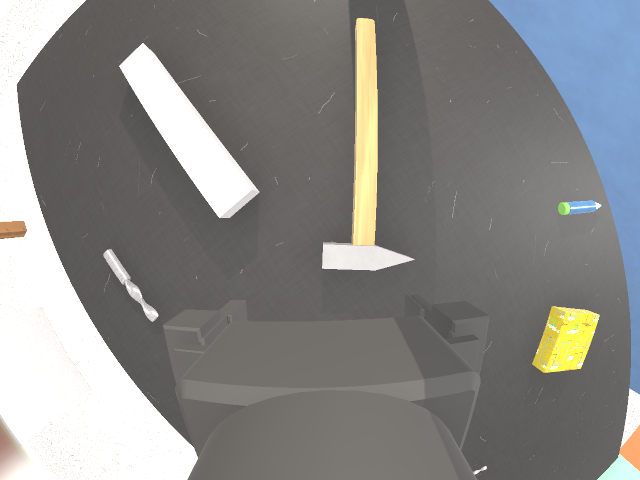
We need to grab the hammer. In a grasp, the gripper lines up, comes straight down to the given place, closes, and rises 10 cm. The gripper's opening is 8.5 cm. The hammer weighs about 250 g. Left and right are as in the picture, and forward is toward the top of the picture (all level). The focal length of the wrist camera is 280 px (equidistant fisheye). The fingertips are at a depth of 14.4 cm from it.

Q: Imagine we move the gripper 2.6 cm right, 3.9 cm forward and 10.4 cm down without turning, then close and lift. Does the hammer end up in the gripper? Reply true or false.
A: true

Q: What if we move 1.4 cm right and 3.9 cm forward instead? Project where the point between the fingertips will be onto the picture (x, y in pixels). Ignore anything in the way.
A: (354, 247)

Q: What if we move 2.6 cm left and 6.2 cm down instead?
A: (290, 289)
